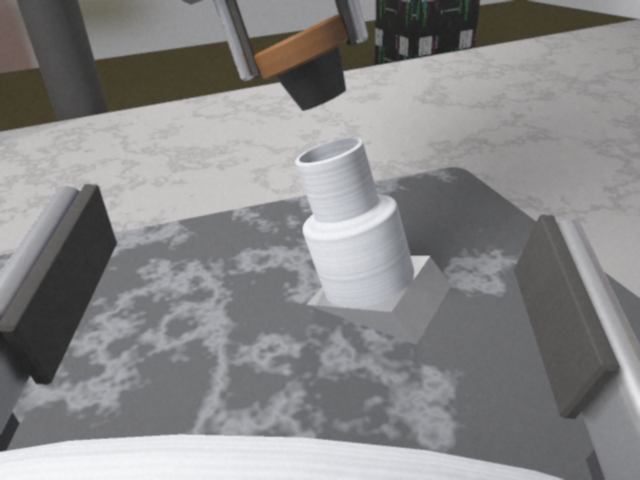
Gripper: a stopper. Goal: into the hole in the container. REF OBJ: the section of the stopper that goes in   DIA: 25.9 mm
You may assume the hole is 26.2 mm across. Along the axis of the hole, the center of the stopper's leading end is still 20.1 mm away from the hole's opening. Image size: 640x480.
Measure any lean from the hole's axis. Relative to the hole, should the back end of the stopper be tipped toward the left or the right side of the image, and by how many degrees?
Toward the right side, 7 degrees

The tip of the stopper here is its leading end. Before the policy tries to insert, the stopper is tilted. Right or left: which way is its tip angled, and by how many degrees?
Right, 7 degrees

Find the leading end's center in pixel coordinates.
(323, 99)

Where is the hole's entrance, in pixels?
(328, 150)

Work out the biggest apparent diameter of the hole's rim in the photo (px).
63 px

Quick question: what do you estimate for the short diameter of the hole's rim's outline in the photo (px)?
15 px

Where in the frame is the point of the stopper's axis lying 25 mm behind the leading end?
(297, 38)

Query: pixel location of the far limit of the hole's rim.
(326, 143)

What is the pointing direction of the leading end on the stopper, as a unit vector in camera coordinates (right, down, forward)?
[0.41, 0.83, 0.37]

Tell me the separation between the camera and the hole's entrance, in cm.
21.3 cm

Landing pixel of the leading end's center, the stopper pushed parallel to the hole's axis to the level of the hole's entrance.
(338, 147)

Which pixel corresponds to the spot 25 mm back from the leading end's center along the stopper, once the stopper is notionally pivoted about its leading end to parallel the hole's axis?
(304, 35)
